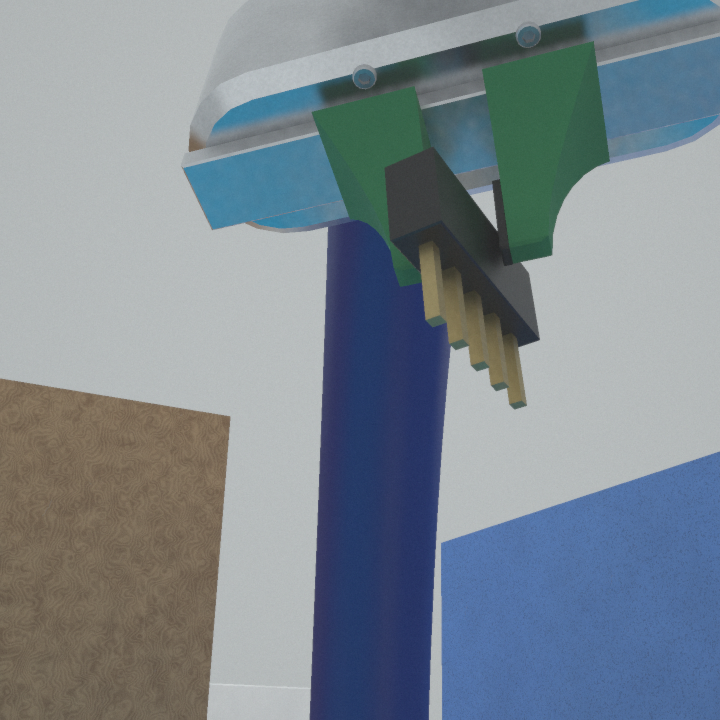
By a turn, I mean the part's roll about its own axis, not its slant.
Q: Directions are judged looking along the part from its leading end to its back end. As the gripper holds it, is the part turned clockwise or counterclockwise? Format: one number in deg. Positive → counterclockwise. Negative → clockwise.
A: 14
